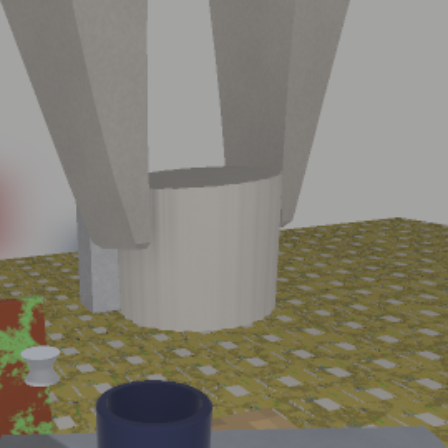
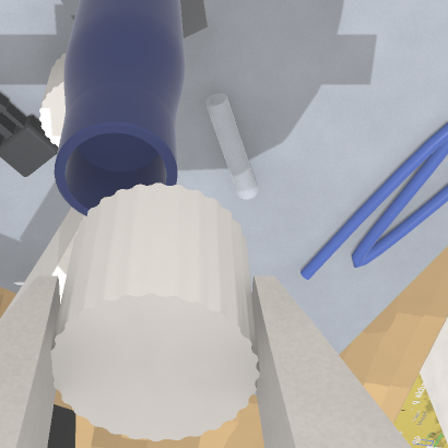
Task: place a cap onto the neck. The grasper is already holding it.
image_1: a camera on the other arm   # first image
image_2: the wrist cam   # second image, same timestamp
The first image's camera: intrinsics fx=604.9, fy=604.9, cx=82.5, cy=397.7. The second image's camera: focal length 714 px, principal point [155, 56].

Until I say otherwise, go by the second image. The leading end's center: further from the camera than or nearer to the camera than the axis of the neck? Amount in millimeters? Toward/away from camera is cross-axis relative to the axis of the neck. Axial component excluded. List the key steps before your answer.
The second image: leading end at [160, 253], neck at [115, 175]
The first image: leading end at [196, 305], neck at [153, 401]
Let g be the gap along the axis, d the offset away from the second image's camera, and s the offset to the right in the second image
s ≈ 10.4 mm
In the second image it looks 15.1 mm out along the axis: 0.59 g + 0.81 d - 0.04 s = 15.1
In the first image it looks 22.9 mm out along the axis: 0.91 g - 0.36 d + 0.23 s = 22.9
Solving: g = 23.4 mm, d = 2.1 mm
=> 2.1 mm further
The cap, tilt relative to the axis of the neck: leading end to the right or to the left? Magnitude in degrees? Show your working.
Leading end at [160, 253]
20 mm back along its center line: [155, 330]
If it were straight, that would be at [160, 330]
The difference has a component of 5.0 px to the left
At about 5.51 px/mm, that's 5.0 / 5.51 = 0.9 mm
Its back end leans asin(0.9 / 20) = 3° that way, so its leading end points to the right
=> 3 degrees right
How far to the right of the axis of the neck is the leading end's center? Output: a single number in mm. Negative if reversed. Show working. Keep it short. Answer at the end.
Leading end at [160, 253], neck at [115, 175]
Gap along the axis ≈ 23.5 mm
Pushed straight on, it lands at [159, 184]
Its miss has a component of 44.2 px to the right
Scale that way ≈ 4.25 px/mm
Offset = 44.2 / 4.25 = 10.4 mm
=> 10.4
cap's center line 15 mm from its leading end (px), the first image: [196, 242]
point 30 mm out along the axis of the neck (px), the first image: [154, 283]
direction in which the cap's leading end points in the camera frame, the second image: [0.05, -0.45, 0.89]
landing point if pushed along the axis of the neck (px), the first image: [192, 395]
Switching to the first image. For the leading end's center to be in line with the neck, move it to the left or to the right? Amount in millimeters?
9.8 mm left
